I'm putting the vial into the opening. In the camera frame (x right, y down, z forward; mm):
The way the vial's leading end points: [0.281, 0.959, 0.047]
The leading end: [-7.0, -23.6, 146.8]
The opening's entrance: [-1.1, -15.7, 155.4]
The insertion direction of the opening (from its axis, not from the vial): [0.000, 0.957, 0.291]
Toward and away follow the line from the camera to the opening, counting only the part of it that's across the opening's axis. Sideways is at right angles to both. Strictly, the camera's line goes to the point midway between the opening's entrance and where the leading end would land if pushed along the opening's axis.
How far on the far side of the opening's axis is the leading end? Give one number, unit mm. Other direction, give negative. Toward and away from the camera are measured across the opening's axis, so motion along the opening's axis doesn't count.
-6

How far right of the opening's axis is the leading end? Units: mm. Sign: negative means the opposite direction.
-6

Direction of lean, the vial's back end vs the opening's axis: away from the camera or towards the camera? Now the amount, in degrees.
15 deg away

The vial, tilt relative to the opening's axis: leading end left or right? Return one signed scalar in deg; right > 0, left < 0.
16
